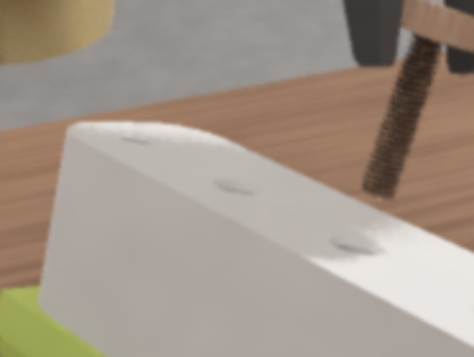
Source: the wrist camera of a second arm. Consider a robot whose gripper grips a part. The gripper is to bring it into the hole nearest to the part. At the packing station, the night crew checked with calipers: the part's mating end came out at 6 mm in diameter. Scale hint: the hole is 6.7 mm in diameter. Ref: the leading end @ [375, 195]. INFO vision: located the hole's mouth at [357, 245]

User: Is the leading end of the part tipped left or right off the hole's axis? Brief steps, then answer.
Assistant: Leading end at [375, 195]
30 mm back along its center line: [438, 9]
If it were straight, that would be at [419, 4]
The difference has a component of 20.4 px right
At about 6.68 px/mm, that's 20.4 / 6.68 = 3.1 mm
Its tail end leans asin(3.1 / 30) = 6° that way, so its leading end points left
=> Left
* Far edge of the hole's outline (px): [358, 240]
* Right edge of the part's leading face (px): [393, 201]
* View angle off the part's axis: 80°
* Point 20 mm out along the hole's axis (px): [384, 123]
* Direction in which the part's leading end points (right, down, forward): [-0.33, 0.94, 0.13]
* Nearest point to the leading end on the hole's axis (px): [369, 192]
